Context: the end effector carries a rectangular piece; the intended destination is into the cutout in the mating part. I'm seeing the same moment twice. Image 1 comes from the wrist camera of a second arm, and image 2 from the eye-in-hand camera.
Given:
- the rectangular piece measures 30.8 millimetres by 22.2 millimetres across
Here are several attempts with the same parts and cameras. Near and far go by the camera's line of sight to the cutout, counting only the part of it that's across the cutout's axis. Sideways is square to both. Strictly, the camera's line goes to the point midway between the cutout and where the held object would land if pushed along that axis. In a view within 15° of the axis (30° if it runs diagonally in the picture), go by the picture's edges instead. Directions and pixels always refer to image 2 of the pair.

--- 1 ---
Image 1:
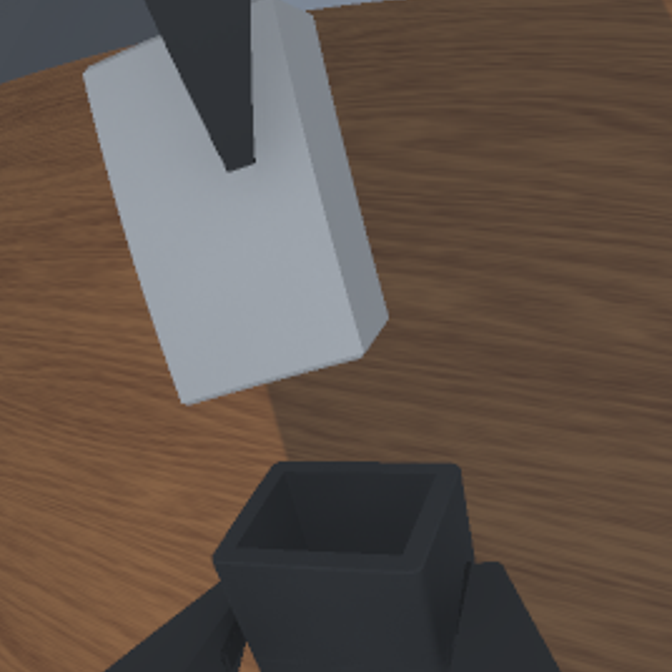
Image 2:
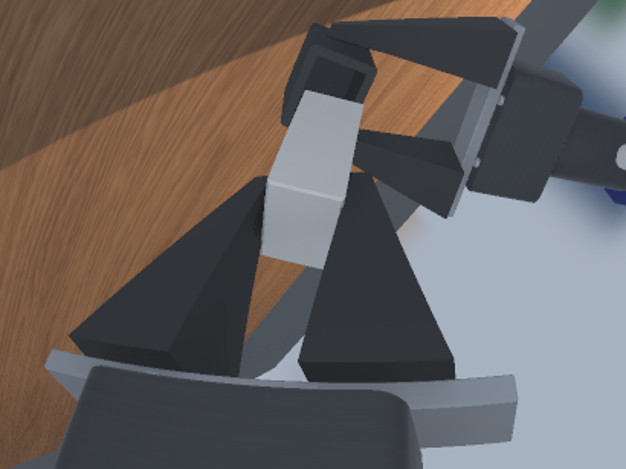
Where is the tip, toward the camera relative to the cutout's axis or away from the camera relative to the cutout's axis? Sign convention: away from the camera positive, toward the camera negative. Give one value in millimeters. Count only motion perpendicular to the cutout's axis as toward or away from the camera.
2

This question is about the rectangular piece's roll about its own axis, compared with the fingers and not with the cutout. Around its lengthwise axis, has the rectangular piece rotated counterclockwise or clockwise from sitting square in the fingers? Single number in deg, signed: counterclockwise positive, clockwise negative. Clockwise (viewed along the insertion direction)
-20

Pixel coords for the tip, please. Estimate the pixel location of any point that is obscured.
(327, 130)

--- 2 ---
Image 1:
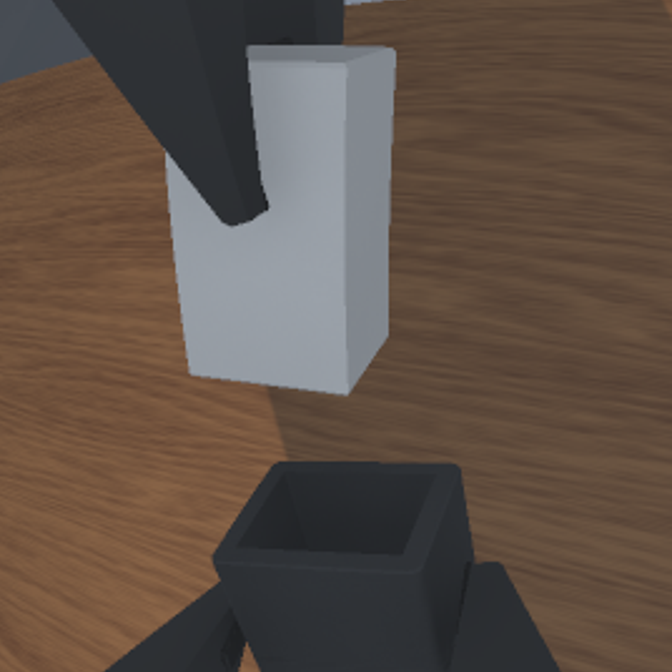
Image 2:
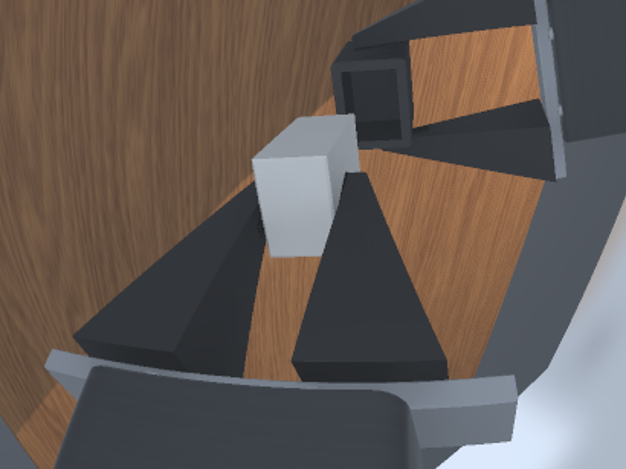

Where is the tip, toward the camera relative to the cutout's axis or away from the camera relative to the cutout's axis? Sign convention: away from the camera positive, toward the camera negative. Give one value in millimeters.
15

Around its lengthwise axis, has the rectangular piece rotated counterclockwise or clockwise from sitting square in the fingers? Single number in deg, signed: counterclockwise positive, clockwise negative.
0

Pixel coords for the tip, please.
(330, 153)
